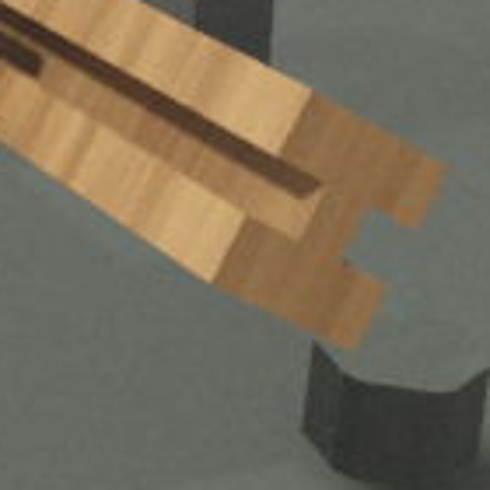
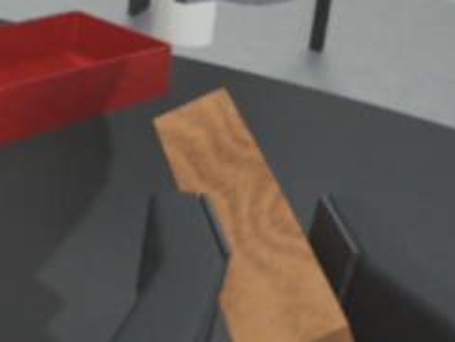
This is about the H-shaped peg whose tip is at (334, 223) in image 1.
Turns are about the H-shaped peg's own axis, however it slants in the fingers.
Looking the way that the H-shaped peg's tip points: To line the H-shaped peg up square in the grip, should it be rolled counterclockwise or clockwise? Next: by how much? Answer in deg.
30 degrees clockwise
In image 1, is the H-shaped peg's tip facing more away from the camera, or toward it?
toward
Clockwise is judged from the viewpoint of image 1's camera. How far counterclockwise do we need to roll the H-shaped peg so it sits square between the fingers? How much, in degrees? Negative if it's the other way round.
30
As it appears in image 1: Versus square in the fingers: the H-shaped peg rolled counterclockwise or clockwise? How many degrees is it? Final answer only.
30 degrees clockwise
